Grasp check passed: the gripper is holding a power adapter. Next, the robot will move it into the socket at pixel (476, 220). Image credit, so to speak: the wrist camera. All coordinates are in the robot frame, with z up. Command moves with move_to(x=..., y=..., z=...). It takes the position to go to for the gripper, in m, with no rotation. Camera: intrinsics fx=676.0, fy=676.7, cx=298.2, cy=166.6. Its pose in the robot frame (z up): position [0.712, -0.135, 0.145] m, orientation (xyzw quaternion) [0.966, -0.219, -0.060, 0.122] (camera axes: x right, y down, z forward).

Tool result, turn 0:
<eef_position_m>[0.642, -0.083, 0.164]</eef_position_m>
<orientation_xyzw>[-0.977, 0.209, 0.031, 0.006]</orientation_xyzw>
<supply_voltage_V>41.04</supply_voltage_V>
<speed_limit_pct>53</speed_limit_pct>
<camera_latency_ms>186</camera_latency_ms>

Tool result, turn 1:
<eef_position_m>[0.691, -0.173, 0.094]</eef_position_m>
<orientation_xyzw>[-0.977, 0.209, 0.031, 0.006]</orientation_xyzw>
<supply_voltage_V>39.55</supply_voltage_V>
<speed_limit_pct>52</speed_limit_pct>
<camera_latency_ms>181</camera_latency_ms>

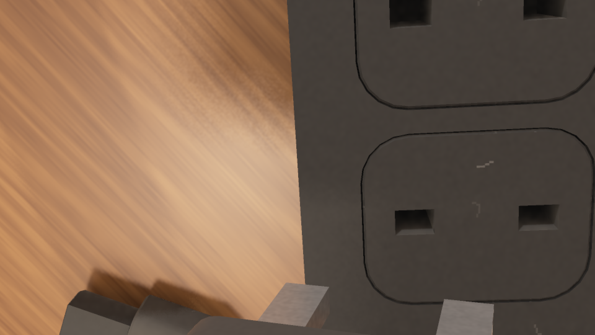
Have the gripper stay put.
move_to(x=0.691, y=-0.173, z=0.094)
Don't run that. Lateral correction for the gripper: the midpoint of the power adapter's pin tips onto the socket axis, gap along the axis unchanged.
move_to(x=0.708, y=-0.180, z=0.094)
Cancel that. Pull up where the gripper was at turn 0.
[0.642, -0.083, 0.164]
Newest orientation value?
[-0.977, 0.209, 0.031, 0.006]
